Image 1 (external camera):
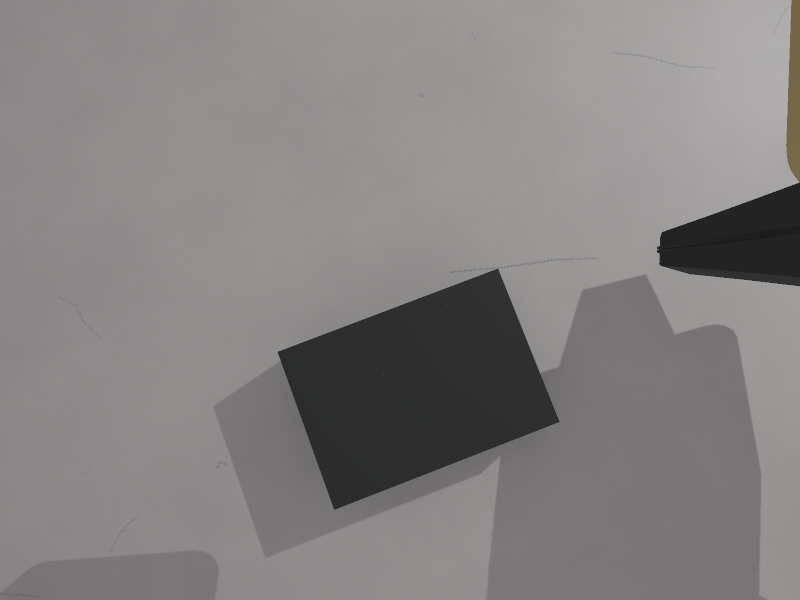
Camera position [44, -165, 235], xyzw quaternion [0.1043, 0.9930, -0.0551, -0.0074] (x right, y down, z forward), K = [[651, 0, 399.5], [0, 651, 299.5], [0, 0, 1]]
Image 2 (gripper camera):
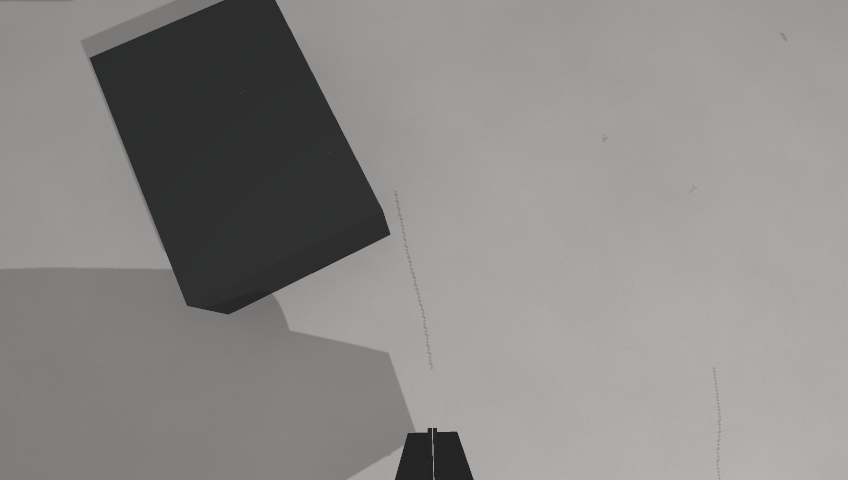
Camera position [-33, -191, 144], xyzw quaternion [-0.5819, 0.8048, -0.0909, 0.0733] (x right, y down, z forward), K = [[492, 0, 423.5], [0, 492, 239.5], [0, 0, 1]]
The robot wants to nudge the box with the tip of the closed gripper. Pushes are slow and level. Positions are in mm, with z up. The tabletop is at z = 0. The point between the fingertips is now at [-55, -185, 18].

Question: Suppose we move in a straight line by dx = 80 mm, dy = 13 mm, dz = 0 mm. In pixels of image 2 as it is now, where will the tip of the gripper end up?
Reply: [295, 173]

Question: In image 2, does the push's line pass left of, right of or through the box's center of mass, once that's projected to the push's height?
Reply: Right of it

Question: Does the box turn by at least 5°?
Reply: Yes
